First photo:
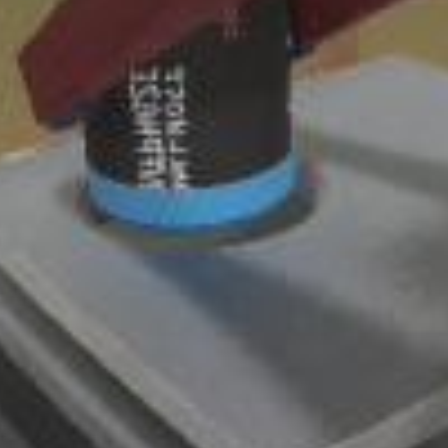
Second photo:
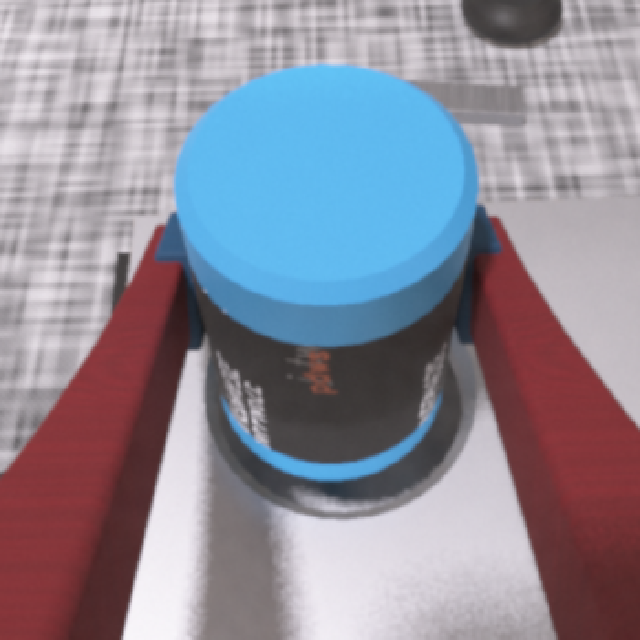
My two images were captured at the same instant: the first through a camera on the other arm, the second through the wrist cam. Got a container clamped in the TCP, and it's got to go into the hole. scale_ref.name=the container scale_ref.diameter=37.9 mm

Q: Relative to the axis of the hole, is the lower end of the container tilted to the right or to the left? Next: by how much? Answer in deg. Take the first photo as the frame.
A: 0 degrees
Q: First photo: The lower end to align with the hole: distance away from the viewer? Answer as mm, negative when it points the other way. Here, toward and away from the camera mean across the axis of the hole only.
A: -0.3
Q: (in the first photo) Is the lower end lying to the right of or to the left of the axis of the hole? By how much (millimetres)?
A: Left, 1.9 mm
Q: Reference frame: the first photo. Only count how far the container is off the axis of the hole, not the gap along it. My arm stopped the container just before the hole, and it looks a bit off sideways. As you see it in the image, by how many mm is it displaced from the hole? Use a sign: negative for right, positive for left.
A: +1.9 mm
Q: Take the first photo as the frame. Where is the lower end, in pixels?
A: (192, 190)
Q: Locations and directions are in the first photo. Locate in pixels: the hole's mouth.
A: (202, 190)
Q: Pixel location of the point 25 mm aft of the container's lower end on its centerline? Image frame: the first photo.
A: (183, 61)
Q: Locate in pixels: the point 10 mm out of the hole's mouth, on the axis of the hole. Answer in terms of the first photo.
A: (198, 140)
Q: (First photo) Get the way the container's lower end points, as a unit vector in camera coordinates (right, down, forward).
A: [0.01, 0.95, 0.30]
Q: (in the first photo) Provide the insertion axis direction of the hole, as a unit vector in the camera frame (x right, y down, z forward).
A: [0.01, 0.95, 0.30]
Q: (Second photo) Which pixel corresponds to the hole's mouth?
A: (339, 383)
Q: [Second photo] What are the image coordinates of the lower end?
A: (331, 377)
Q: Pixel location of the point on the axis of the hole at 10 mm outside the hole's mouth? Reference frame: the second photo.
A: (339, 356)
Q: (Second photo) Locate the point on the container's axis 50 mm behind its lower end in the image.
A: (326, 205)
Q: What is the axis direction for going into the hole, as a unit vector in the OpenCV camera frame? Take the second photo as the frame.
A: [0.03, 0.60, 0.80]
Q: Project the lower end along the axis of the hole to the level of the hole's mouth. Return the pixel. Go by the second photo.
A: (331, 377)
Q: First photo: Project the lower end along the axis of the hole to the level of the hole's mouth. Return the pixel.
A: (192, 190)
